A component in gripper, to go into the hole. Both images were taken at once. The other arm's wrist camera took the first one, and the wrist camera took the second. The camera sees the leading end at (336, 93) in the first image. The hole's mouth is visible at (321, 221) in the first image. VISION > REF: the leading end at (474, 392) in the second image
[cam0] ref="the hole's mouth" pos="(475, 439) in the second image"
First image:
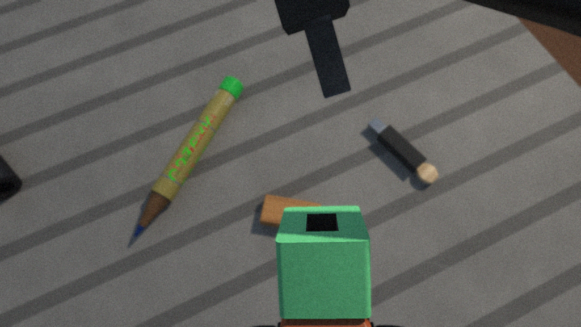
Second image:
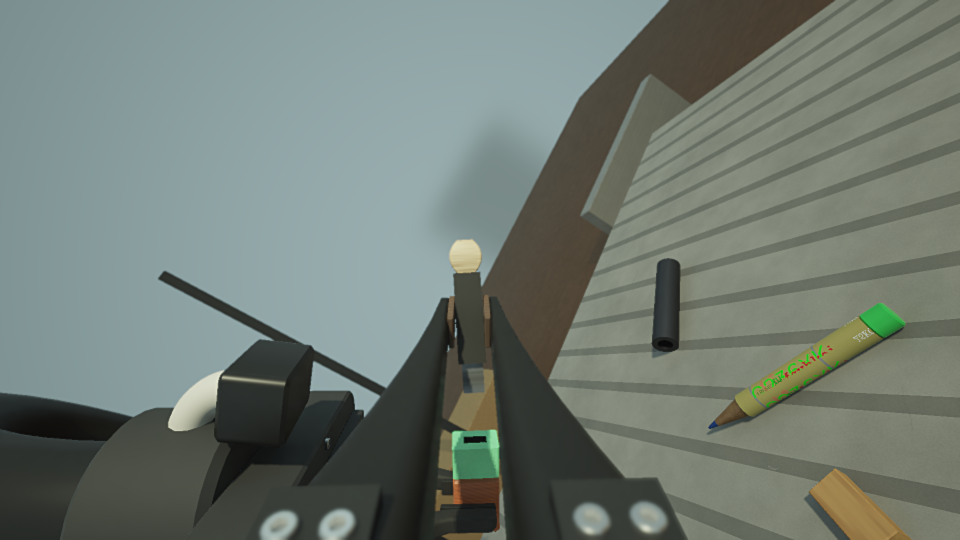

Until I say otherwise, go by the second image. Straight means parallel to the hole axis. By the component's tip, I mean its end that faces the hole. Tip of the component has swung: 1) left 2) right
2
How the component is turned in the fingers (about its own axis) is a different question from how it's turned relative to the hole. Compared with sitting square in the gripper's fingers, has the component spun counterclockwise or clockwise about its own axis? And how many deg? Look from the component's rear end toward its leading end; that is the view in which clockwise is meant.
Counterclockwise, 1 degree
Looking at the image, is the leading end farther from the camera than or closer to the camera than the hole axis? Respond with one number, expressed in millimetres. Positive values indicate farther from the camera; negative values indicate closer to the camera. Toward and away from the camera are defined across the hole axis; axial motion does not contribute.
-3.0
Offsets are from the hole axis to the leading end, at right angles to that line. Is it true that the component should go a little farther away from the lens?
Yes
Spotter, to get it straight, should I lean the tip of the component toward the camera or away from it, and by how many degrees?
Away from the camera, 15°
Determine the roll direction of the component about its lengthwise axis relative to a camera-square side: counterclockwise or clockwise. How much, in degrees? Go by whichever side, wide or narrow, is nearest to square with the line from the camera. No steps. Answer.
0 degrees
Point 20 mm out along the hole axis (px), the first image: (317, 100)
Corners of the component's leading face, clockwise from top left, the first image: (324, 95), (347, 88), (350, 90), (325, 98)
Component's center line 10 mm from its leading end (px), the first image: (318, 29)
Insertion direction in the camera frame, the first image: [0.05, 0.98, 0.18]
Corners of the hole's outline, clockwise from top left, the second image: (463, 436), (486, 435), (486, 442), (463, 443)
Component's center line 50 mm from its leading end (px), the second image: (465, 262)
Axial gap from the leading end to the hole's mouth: 21.0 mm
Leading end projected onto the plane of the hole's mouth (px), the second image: (475, 443)
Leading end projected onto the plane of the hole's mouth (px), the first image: (339, 221)
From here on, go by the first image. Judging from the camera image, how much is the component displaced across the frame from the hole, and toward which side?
3.0 mm toward the right
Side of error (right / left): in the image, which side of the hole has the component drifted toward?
Right
